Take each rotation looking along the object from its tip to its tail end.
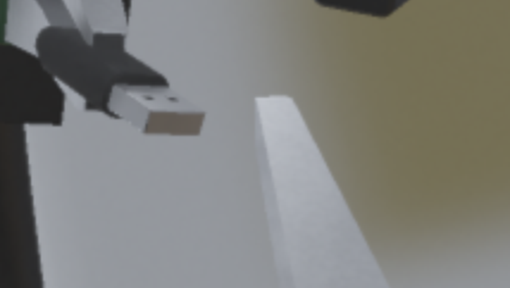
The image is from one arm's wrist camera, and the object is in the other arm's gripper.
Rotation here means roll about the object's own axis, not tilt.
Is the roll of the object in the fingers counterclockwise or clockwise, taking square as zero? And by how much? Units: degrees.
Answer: clockwise, 8°
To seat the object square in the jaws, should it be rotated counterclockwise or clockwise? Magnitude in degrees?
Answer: counterclockwise, 8°
